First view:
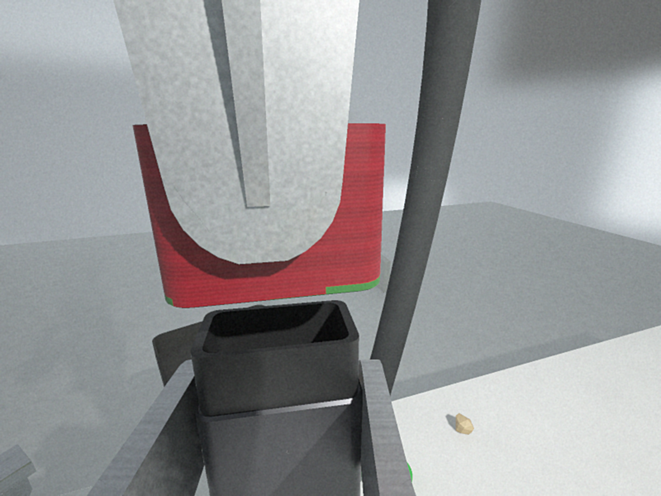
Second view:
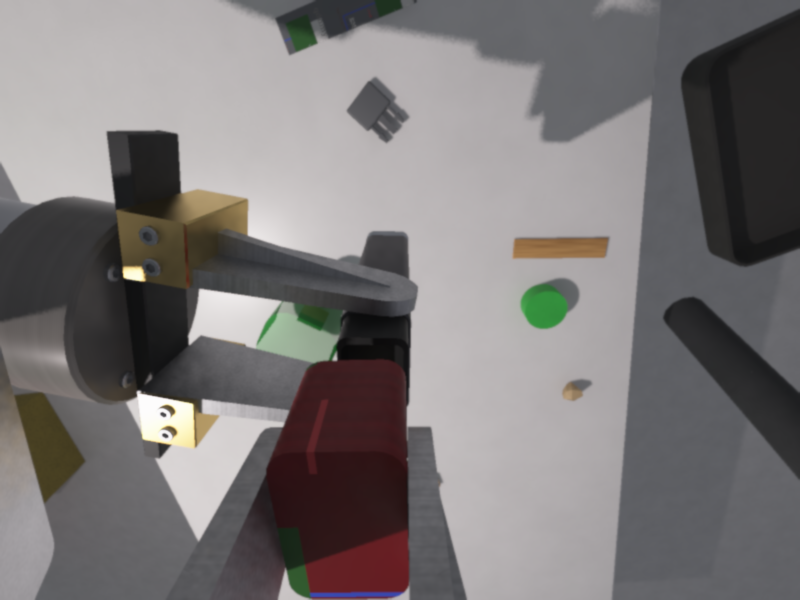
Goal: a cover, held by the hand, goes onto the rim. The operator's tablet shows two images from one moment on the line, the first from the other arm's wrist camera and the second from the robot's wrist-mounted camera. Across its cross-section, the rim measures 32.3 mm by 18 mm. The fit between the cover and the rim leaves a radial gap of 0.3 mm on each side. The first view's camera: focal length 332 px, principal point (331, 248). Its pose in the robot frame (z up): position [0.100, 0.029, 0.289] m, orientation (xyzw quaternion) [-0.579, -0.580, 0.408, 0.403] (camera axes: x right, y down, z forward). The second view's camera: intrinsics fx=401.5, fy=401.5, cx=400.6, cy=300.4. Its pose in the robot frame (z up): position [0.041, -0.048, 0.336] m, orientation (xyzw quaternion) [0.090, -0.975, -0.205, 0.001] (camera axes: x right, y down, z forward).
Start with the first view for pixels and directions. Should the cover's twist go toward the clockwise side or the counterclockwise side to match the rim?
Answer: clockwise
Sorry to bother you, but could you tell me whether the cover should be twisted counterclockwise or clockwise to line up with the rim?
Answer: Clockwise
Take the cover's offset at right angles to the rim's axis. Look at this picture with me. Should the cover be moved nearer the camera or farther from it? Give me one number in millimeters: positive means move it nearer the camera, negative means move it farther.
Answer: -2.5 mm
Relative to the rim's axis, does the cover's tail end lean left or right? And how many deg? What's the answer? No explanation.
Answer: 0.0 degrees
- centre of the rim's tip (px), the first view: (277, 324)
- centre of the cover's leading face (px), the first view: (277, 273)
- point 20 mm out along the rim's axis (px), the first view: (271, 233)
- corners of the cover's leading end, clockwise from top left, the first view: (188, 261), (353, 249), (387, 289), (158, 312)
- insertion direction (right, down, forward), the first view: [0.01, 0.95, 0.32]
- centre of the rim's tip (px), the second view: (373, 392)
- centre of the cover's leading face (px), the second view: (358, 426)
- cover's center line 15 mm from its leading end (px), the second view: (351, 478)
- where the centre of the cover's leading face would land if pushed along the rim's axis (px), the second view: (363, 394)
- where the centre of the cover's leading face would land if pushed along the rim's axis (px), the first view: (280, 330)
